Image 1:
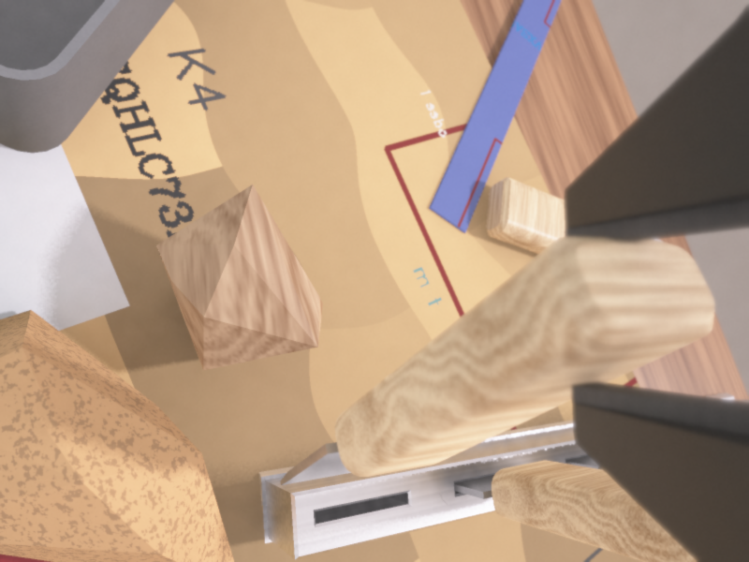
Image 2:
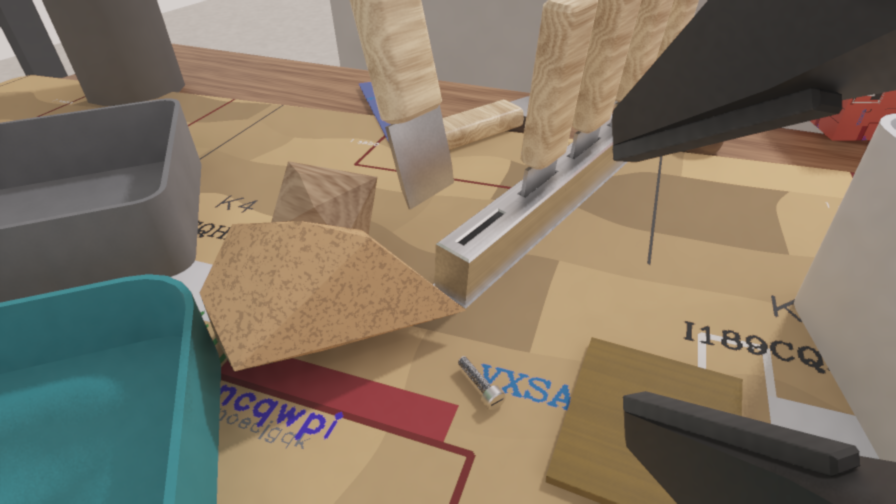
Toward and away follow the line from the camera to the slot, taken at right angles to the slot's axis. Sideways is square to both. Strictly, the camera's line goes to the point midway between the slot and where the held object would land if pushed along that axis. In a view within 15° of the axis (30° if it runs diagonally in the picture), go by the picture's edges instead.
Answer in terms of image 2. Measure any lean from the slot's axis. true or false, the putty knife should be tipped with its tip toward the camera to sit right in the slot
false
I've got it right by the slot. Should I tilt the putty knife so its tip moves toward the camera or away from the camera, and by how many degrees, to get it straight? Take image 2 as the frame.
Tip away from the camera, 13.3°
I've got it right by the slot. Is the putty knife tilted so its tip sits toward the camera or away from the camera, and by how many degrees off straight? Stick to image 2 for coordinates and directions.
Tip toward the camera, 13.3°
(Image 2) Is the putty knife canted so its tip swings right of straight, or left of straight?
Right
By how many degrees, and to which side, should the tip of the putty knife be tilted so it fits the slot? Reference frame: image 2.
14.8° to the left
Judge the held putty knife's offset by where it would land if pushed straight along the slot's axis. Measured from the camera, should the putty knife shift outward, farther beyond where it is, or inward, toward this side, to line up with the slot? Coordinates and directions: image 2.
Outward
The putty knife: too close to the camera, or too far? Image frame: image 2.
Too close
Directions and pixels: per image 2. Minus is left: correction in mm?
20.2 mm
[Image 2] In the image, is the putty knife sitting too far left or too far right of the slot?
Left
